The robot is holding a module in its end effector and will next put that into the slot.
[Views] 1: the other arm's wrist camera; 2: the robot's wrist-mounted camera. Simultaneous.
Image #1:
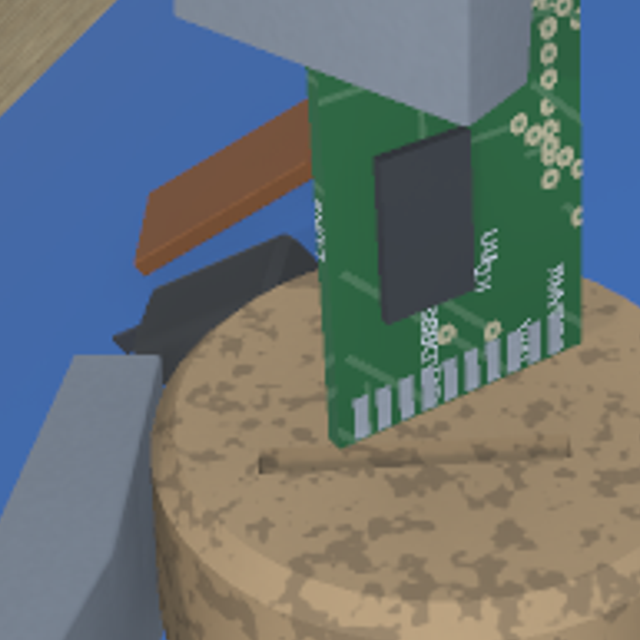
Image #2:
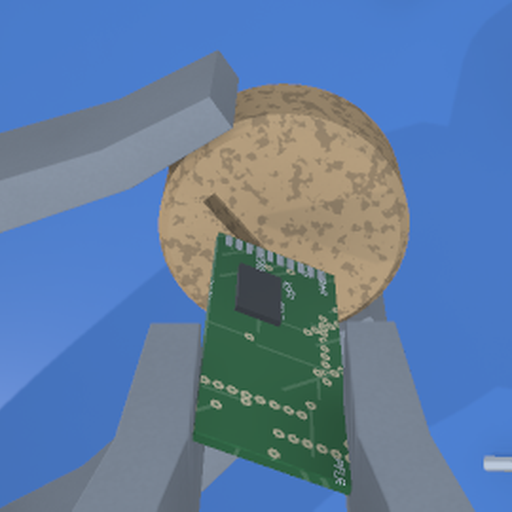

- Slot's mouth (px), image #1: (415, 453)
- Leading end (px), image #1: (460, 390)
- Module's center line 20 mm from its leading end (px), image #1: (453, 165)
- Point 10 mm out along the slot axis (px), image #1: (416, 344)
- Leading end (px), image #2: (275, 256)
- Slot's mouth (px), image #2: (250, 242)
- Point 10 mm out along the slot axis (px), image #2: (248, 272)
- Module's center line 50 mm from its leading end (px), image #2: (272, 440)
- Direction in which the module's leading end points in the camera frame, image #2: [-0.02, -0.29, 0.96]
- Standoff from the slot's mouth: 3.3 mm
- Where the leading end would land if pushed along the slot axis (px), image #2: (275, 247)
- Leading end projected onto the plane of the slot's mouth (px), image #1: (460, 425)
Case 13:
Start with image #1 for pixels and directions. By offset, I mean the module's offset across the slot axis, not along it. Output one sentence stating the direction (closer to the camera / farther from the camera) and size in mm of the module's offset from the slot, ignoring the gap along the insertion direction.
The module is 3.3 mm farther from the camera.
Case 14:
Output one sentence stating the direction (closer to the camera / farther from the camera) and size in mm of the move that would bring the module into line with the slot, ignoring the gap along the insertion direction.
Move it 3.3 mm closer to the camera.
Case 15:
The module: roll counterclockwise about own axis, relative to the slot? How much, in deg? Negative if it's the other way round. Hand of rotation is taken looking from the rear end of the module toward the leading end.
28
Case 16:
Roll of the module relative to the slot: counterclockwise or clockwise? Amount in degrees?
Counterclockwise, 28 degrees
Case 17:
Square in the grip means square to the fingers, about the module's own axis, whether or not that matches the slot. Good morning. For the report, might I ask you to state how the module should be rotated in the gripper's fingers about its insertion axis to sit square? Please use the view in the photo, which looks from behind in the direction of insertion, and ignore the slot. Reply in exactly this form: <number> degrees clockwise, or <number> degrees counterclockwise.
23 degrees counterclockwise
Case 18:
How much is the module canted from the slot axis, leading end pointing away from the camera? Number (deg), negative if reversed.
-1
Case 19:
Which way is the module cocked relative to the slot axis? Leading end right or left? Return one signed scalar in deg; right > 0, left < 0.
2
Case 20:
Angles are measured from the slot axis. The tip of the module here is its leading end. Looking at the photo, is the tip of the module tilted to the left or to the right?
To the right.
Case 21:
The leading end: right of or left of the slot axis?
Right
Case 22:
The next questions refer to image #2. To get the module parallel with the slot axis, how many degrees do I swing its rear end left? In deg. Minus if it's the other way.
0
